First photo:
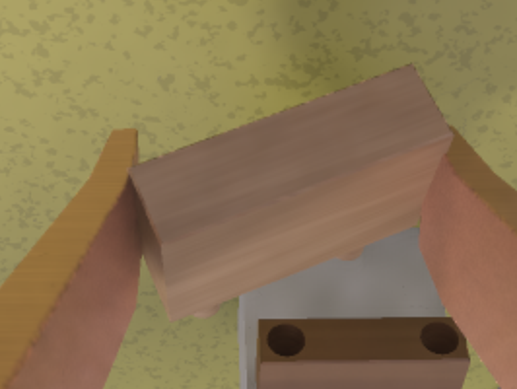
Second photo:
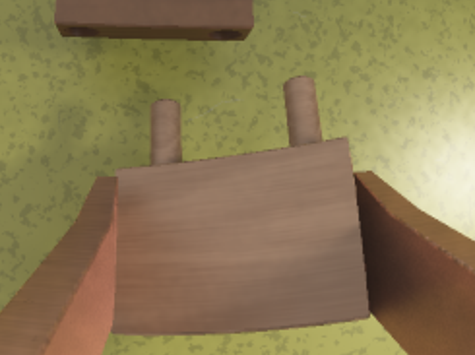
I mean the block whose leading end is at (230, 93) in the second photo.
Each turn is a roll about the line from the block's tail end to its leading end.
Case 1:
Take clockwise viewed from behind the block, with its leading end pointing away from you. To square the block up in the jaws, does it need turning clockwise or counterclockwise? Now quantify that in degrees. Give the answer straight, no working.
clockwise, 22°
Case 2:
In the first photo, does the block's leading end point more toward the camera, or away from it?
away
